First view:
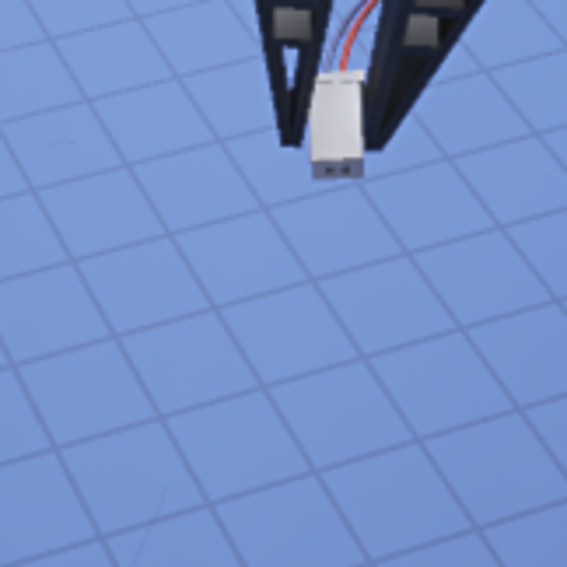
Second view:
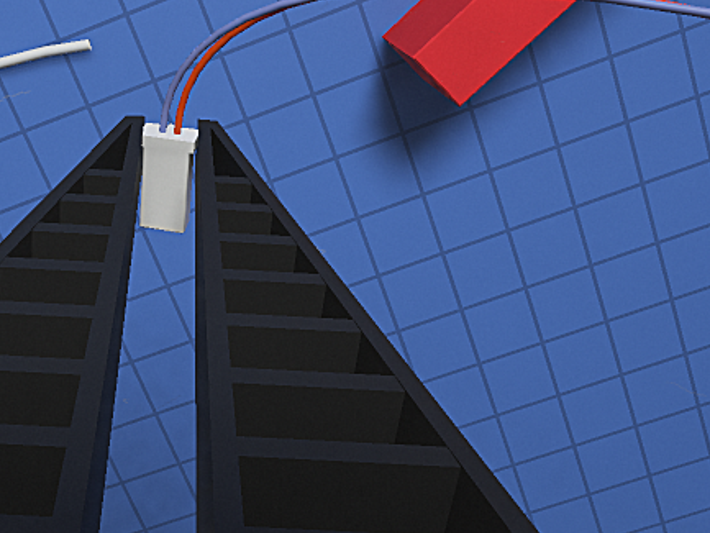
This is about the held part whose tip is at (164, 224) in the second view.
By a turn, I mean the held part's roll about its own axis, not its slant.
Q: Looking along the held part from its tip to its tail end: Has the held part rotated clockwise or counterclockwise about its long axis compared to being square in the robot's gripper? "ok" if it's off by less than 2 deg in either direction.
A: Counterclockwise
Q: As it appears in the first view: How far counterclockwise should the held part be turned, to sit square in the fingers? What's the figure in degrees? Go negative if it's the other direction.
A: -12
